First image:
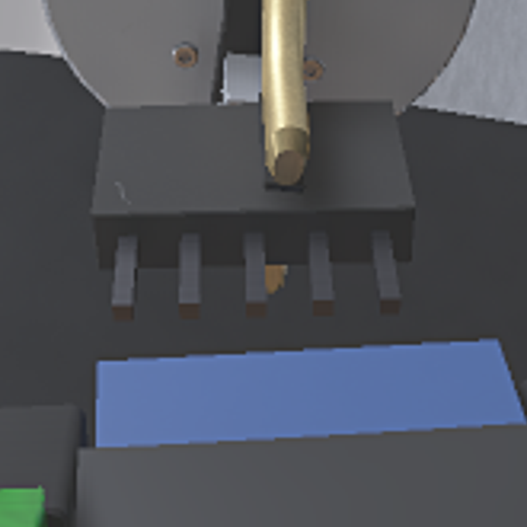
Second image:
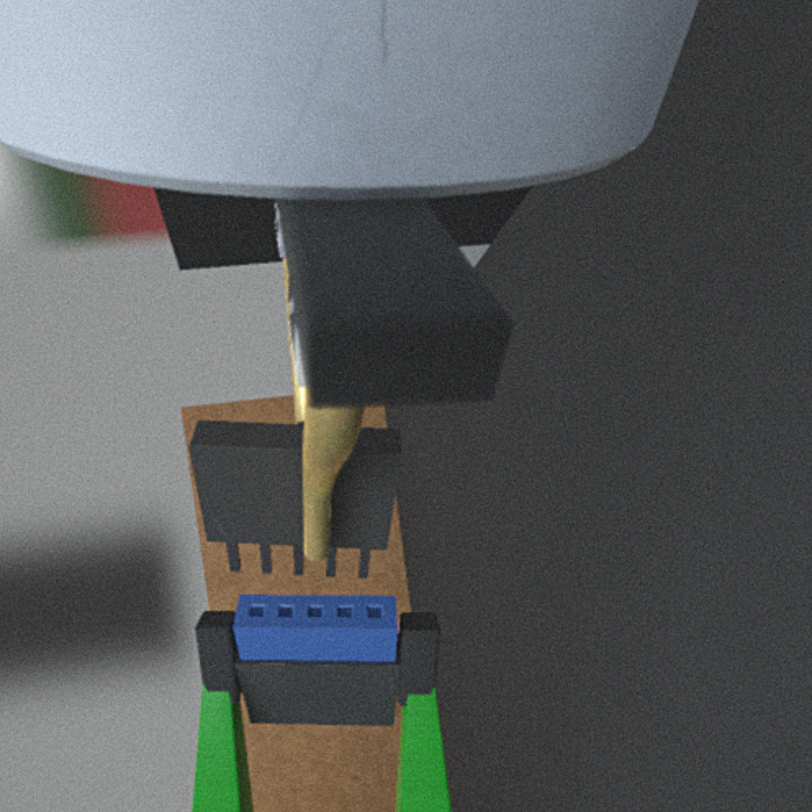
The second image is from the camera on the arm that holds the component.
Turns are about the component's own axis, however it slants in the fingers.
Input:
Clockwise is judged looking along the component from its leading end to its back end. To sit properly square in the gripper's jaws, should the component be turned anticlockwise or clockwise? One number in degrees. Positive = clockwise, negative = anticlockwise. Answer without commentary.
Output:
9
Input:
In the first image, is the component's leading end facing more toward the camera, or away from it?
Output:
toward
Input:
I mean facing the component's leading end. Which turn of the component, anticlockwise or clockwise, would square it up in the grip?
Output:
clockwise
